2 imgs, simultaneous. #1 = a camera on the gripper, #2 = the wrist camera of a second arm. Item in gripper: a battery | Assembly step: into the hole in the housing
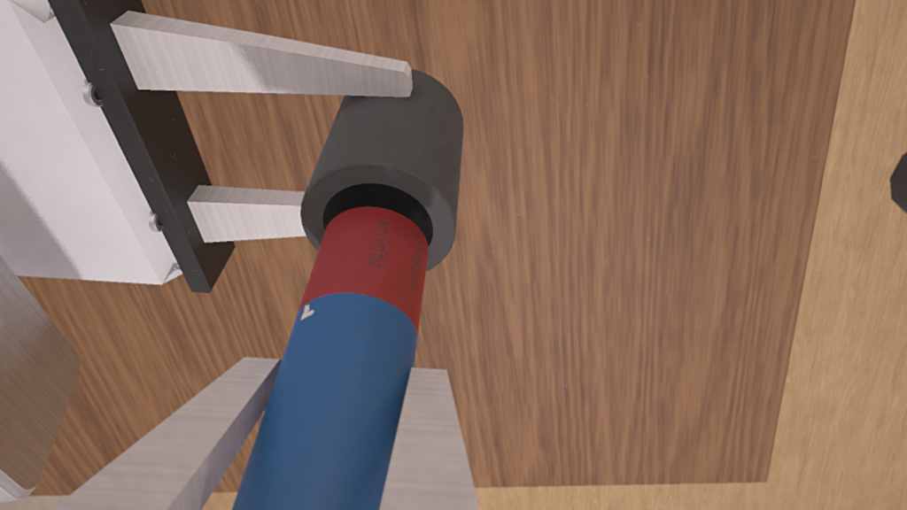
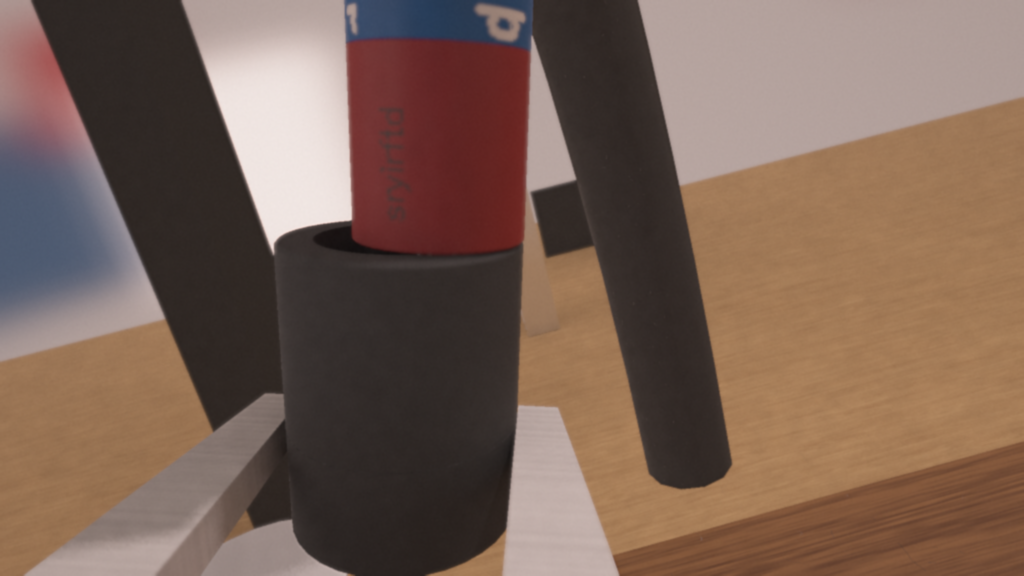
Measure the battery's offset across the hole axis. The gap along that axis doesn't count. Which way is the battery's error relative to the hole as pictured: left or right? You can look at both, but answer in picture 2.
Right
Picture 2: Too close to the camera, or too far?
Too close.
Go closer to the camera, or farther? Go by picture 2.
Farther.
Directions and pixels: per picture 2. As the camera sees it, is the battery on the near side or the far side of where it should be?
the near side
